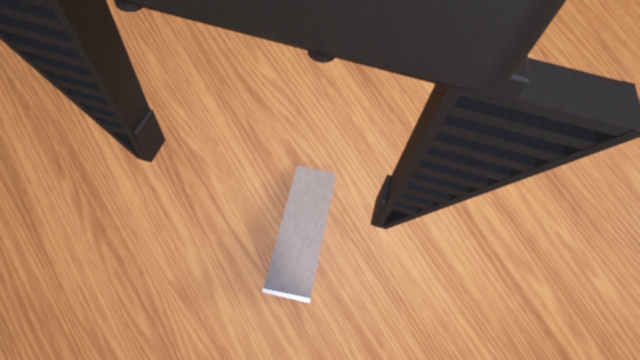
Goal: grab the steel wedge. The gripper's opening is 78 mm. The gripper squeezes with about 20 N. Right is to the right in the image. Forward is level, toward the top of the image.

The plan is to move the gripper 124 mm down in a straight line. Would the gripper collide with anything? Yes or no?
No
